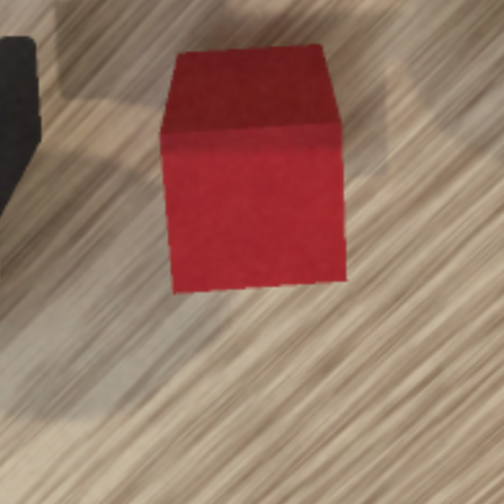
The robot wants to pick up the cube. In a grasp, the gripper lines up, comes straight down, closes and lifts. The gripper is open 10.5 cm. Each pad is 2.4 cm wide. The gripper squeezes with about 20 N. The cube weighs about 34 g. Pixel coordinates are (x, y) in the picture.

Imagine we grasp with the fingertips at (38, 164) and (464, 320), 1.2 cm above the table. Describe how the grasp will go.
It slips out as the fingers close.
